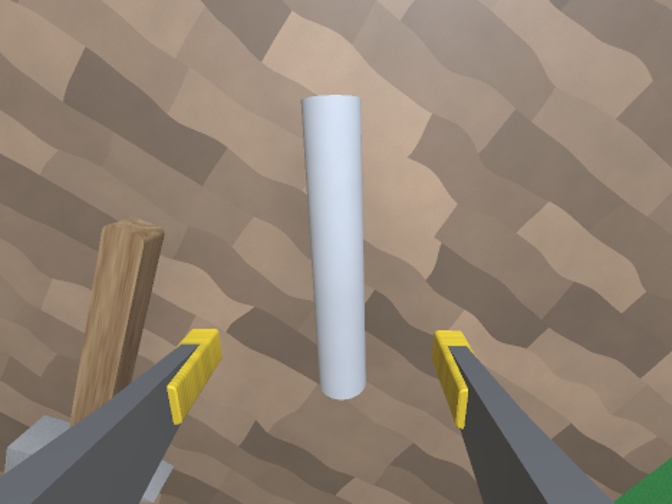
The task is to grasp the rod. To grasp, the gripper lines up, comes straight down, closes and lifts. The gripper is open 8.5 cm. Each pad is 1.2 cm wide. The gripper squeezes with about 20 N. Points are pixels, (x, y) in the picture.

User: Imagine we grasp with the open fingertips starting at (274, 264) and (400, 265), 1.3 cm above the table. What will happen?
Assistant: It's held firmly, and lifts cleanly.
